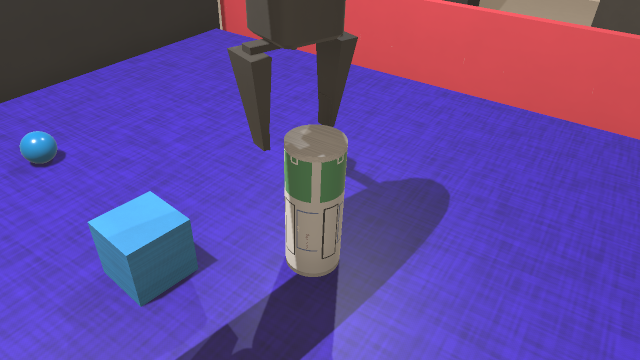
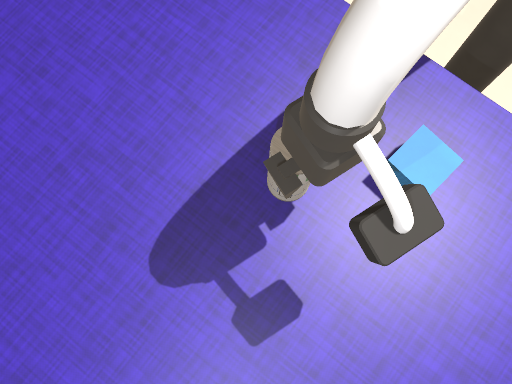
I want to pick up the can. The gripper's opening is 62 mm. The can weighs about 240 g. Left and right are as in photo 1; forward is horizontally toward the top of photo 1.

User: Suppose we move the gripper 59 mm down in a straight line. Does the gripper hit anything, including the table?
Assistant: No.
